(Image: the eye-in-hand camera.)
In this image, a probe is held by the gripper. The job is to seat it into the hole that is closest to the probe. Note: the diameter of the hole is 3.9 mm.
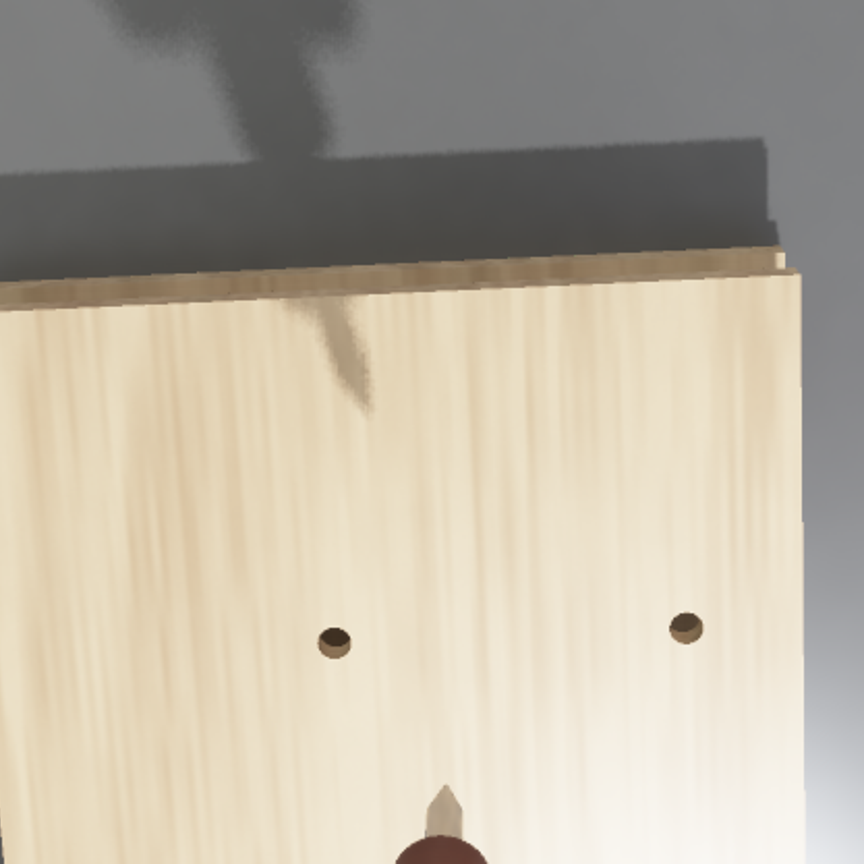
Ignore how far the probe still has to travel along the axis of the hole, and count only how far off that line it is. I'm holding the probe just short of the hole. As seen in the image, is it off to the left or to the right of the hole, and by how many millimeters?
To the right, 12.8 mm

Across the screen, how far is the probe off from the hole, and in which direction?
12.8 mm to the right
